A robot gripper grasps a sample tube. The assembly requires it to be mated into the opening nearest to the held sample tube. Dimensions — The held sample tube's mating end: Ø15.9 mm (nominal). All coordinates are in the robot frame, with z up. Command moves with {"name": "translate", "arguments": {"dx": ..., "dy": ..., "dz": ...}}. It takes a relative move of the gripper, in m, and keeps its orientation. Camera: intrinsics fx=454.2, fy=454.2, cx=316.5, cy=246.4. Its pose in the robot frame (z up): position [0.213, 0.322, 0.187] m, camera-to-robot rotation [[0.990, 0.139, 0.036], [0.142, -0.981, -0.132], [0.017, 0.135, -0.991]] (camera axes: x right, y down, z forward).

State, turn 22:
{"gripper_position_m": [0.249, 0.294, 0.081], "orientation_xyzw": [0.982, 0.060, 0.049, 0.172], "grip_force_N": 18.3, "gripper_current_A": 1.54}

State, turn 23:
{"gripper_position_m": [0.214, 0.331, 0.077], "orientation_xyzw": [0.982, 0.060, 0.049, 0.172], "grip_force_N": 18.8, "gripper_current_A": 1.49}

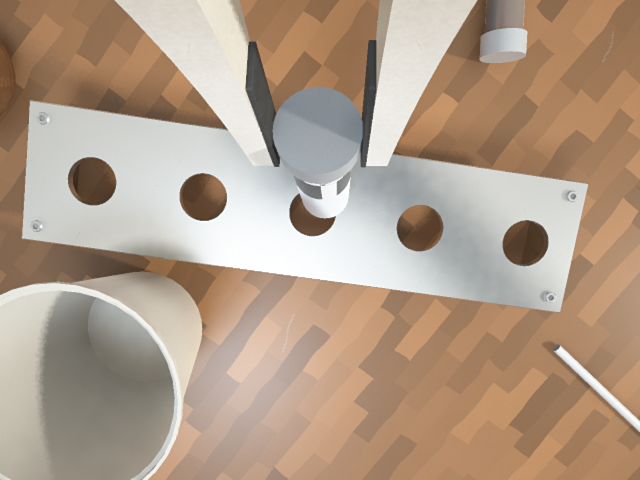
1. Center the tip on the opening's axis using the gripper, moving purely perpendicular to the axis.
{"name": "translate", "arguments": {"dx": -0.003, "dy": -0.007, "dz": 0.000}}
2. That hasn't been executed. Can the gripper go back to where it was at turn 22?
{"name": "translate", "arguments": {"dx": 0.035, "dy": -0.037, "dz": 0.004}}
